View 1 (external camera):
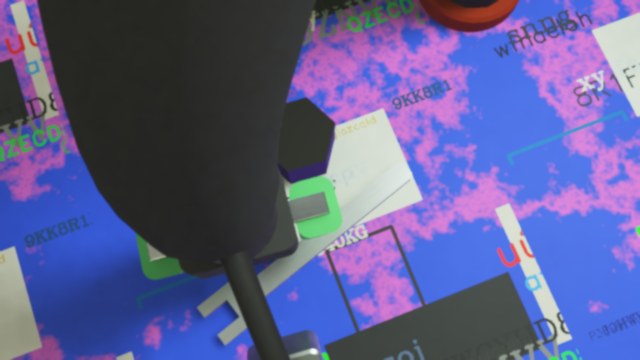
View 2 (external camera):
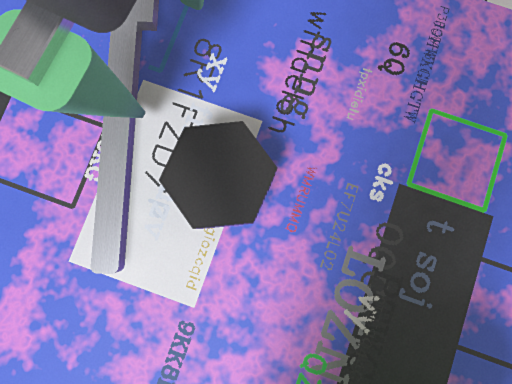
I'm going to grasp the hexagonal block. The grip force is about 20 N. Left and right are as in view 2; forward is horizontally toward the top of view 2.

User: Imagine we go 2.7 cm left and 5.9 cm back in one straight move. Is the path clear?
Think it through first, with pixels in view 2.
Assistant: Path of the gripper's tip: (163, 56) to (114, 152)
Height above the table: 1.5 cm to 1.5 cm
Nothing is in the way.
Answer: Yes.
